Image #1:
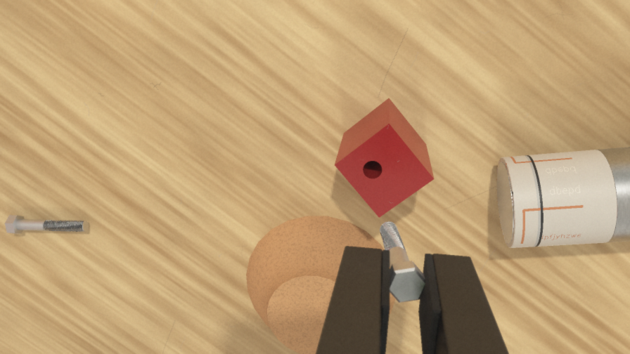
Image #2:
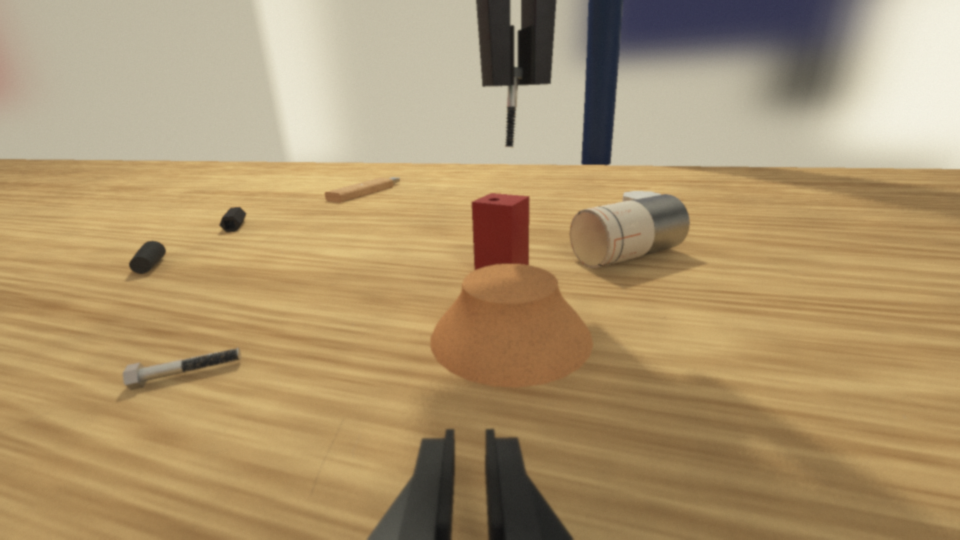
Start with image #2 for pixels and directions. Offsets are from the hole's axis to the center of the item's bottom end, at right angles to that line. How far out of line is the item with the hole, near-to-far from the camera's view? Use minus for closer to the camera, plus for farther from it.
-5 mm
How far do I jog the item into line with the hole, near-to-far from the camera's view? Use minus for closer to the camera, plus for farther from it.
+5 mm
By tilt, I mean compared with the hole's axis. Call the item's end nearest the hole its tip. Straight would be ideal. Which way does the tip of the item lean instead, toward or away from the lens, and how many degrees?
Toward the lens, 7°
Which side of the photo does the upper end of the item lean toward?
The right.
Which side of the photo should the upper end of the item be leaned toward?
The left.
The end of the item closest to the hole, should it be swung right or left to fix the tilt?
It should be swung right.
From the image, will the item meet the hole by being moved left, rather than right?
Yes
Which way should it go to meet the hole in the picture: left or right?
Left
